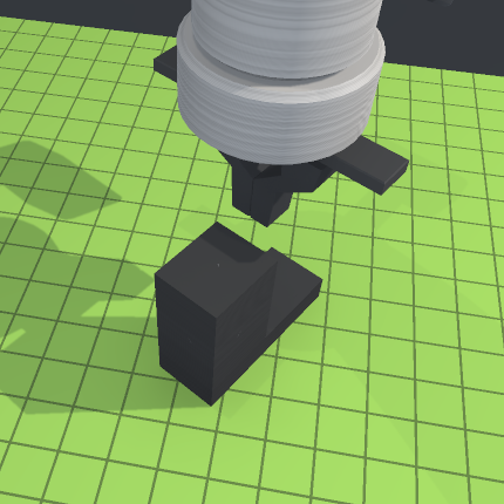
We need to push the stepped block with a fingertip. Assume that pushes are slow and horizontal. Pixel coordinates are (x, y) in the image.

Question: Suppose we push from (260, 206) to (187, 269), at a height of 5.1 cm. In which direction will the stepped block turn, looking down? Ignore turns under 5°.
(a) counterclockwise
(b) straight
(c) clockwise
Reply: a
